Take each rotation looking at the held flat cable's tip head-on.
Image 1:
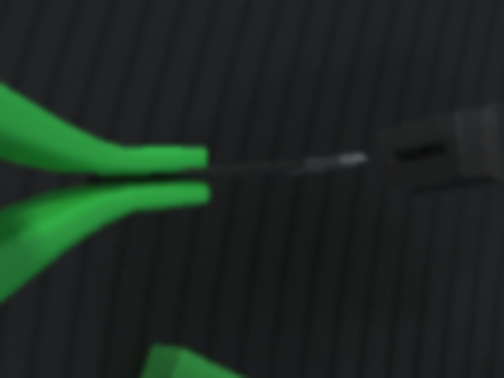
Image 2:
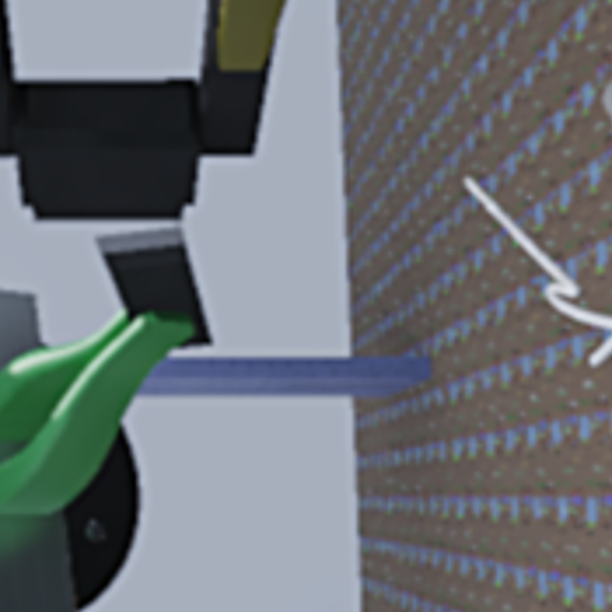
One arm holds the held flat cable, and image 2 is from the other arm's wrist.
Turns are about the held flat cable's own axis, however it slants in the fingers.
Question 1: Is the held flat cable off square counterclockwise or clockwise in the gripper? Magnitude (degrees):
Clockwise, 7.0 degrees
